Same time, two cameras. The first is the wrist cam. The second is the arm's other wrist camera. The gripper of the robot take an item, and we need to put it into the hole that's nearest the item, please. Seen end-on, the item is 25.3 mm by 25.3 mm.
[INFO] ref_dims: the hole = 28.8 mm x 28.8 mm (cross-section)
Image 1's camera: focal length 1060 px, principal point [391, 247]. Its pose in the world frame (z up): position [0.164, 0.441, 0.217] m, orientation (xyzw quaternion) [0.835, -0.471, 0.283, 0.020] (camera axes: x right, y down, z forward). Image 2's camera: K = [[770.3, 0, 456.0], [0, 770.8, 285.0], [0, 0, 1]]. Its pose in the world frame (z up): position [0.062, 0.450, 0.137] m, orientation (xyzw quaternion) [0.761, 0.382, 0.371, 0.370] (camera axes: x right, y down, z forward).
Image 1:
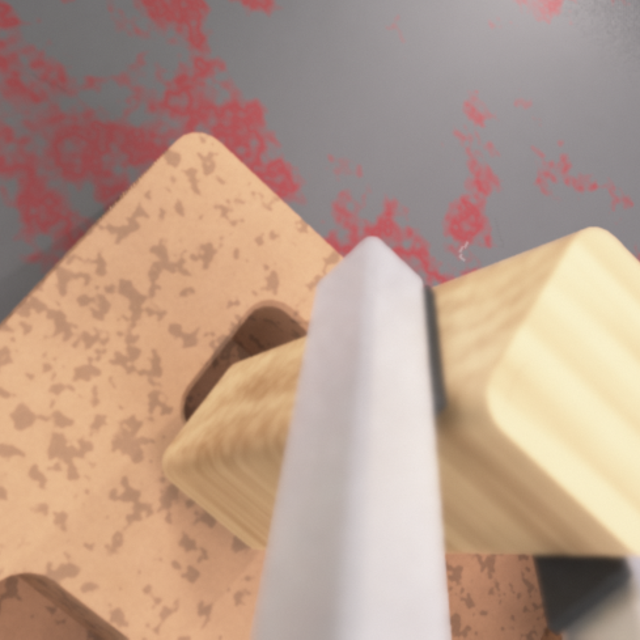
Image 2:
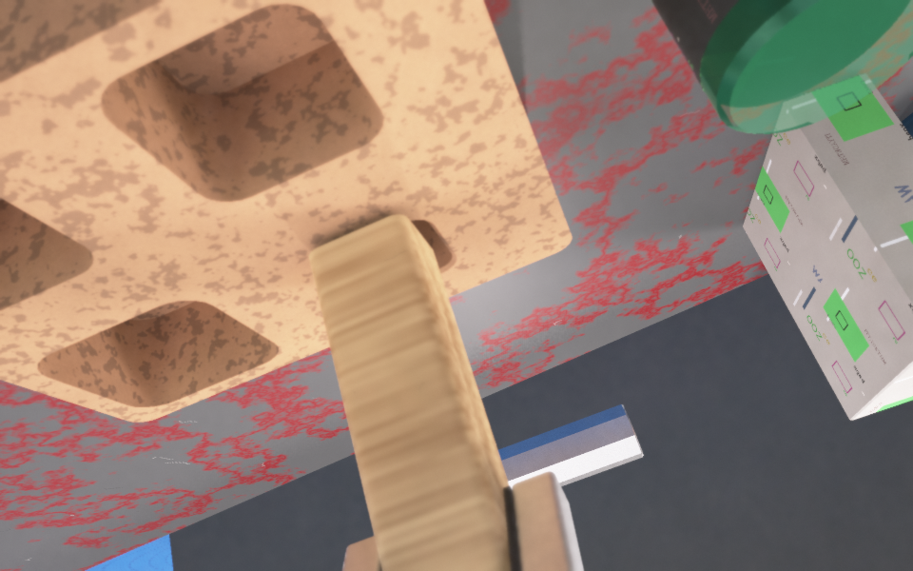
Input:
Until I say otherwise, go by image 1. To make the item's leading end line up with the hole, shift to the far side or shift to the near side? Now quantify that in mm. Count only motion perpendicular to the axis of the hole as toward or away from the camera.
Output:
8.5 mm to the far side
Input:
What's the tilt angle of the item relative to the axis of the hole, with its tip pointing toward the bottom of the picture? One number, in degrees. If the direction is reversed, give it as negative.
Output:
0
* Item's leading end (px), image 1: [252, 453]
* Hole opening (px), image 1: [280, 402]
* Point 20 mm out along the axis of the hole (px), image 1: [328, 388]
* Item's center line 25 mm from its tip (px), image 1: [313, 442]
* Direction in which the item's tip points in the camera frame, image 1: [-0.49, 0.23, 0.84]
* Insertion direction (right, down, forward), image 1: [-0.49, 0.23, 0.84]
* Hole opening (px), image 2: [391, 263]
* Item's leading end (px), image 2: [373, 254]
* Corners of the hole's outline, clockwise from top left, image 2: [316, 263], [423, 216], [458, 264], [363, 304]
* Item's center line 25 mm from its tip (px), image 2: [399, 345]
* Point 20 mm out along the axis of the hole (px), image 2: [410, 331]
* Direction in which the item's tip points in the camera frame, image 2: [-0.28, -0.85, 0.45]
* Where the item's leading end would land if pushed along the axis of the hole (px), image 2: [371, 246]
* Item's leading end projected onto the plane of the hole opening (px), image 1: [246, 454]
